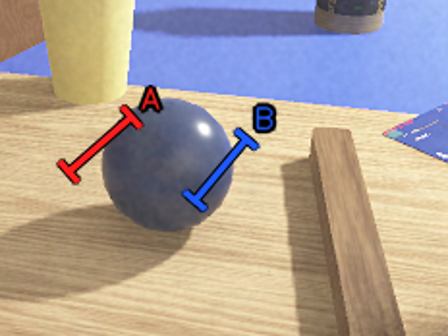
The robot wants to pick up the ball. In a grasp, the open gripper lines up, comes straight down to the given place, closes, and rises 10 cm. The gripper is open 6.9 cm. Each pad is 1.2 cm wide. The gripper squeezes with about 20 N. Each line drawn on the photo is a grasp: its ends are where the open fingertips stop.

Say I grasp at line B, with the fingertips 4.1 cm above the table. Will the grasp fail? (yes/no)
yes
